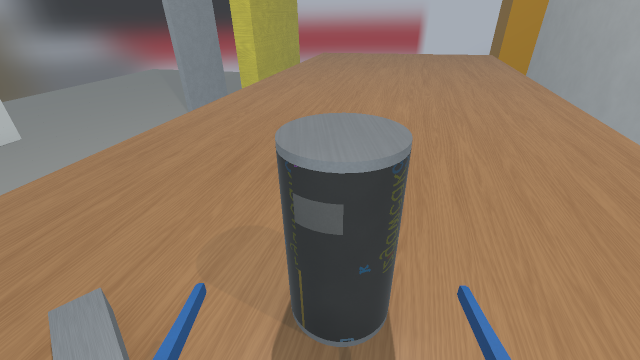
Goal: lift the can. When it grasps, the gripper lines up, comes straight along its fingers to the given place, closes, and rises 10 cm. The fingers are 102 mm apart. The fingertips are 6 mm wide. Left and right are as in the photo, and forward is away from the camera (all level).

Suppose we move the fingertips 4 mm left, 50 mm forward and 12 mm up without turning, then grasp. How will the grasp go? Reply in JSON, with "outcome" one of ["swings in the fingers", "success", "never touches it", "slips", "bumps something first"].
{"outcome": "success"}
